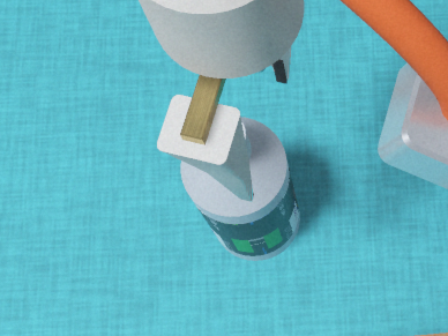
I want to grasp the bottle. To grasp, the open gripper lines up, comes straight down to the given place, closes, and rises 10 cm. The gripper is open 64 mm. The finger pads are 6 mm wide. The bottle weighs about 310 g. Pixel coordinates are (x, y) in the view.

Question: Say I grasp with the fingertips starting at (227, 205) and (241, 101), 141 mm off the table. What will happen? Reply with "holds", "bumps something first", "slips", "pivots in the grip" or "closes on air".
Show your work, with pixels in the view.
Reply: Way in: clear.
The fingers overlap it by 24 mm from their tips.
Width at the pads: 27 mm
Once gripped, the pads press on it about 10° from head-on.
Weight: about 310 g
Center of mass: (244, 190), 5 mm horizontally from the middle of where it's gripped
The pads can hold that.
Answer: holds
